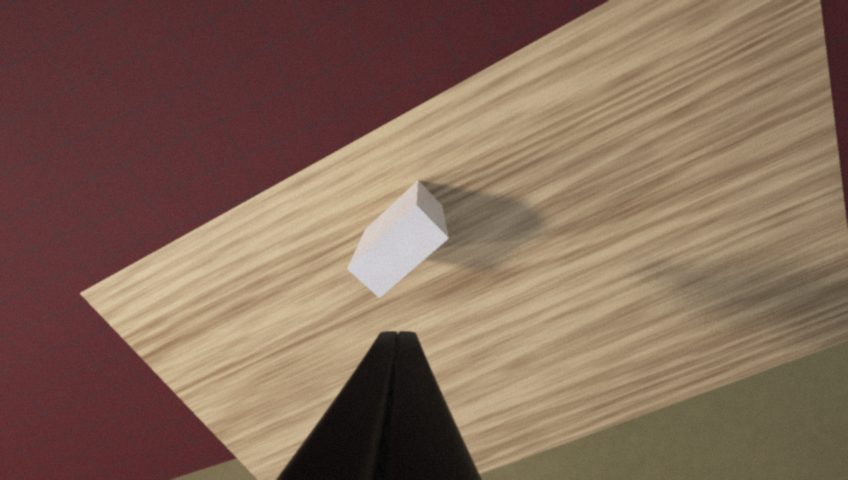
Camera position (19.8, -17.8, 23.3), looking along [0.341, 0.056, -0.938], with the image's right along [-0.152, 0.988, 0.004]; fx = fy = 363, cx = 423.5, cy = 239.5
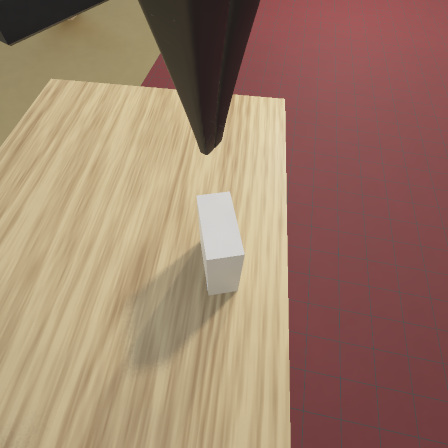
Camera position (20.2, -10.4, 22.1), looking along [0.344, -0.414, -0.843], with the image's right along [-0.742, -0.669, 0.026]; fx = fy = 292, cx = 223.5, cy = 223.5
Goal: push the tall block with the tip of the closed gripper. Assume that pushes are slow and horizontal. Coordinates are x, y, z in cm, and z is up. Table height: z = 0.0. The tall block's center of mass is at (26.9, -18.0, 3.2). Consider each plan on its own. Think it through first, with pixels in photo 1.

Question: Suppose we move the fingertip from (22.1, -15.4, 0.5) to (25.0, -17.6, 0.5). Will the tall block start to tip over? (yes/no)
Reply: Center of mass: (400, 233)
Path: (454, 152) to (412, 192)
The push is 0.5 cm up, and the edge of the base is 2.5 cm past the center of mass.
Tipping takes table friction over about 5.0, and most tables have less.
Answer: no

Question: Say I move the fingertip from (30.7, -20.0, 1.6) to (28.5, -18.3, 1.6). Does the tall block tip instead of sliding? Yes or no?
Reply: Center of mass: (400, 233)
Path: (363, 275) to (394, 247)
The push is 1.6 cm up, and the edge of the base is 2.5 cm past the center of mass.
Tipping takes table friction over about 1.6, and most tables have less.
Answer: No
